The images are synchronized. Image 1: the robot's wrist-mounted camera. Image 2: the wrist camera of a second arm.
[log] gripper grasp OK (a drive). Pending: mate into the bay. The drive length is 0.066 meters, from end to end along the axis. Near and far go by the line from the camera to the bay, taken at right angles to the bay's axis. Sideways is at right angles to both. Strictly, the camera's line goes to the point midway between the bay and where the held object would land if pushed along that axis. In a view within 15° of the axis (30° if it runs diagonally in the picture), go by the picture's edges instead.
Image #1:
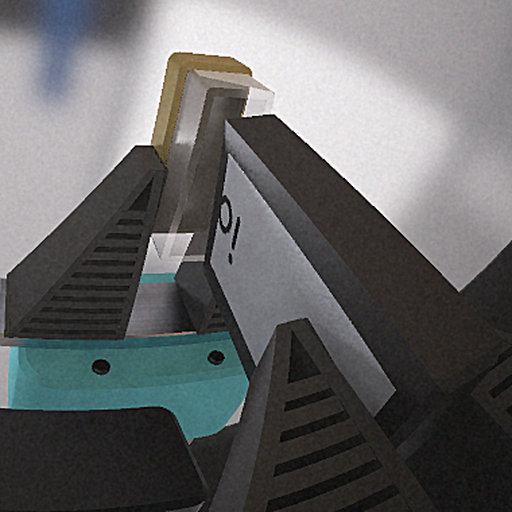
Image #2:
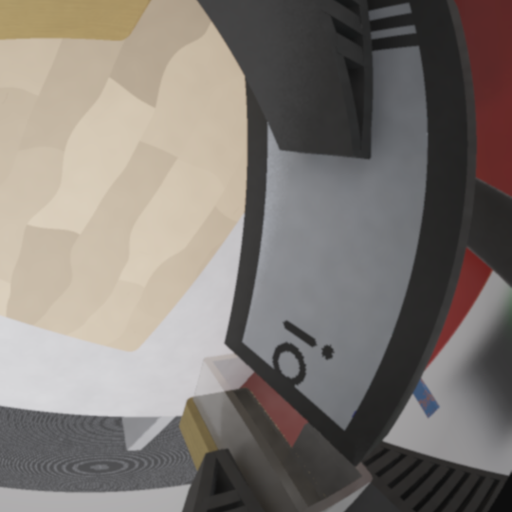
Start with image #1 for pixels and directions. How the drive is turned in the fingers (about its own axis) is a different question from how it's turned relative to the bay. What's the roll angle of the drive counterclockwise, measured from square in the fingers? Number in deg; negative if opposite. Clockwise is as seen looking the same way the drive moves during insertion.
+3
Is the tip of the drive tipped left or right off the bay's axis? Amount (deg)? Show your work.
Tip at (235, 195)
50 mm back along its center line: (347, 376)
If it were straight, that would be at (360, 368)
The difference has a component of 15.1 px left
At about 7.31 px/mm, that's 15.1 / 7.31 = 2.1 mm
Its tail end leans asin(2.1 / 50) = 2° that way, so its tip points right
Answer: Right, 2°
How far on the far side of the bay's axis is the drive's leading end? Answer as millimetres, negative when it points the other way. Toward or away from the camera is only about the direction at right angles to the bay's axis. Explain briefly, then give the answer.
Image #1: tip at (235, 195), bay at (217, 184)
Image #2: tip at (299, 392), bay at (280, 413)
Let g be the gap along the axis, d the offset away from image #1's camera, and s the offset to the right in image #1
s ≈ 1.6 mm
In image #1 it looks 4.5 mm out along the axis: 0.64 g + 0.77 d - 0.01 s = 4.5
In image #2 it looks 1.7 mm across the axis (right is positive): 0.99 d - 0.11 s = 1.7
Solving: g = 4.8 mm, d = 1.9 mm
Answer: +1.9
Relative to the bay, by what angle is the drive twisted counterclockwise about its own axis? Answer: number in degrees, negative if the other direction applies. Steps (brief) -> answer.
Across its tip, its midline runs from (217, 198) to (252, 193)
Matched to the bay, that would run from (218, 195) to (251, 195)
So it's rolled about 9° counterclockwise
Answer: +9
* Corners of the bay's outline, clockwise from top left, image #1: (214, 96), (267, 99), (217, 254), (168, 256)
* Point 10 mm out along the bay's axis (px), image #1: (234, 208)
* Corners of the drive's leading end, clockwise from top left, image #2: (230, 350), (257, 341), (375, 439), (350, 463)
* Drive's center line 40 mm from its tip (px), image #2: (352, 169)
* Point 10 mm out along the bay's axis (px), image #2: (298, 372)
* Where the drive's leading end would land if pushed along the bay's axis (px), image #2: (290, 411)
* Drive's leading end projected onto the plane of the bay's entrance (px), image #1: (227, 184)
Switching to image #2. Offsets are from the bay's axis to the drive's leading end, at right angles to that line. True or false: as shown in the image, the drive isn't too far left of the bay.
True
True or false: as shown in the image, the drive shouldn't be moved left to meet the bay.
False
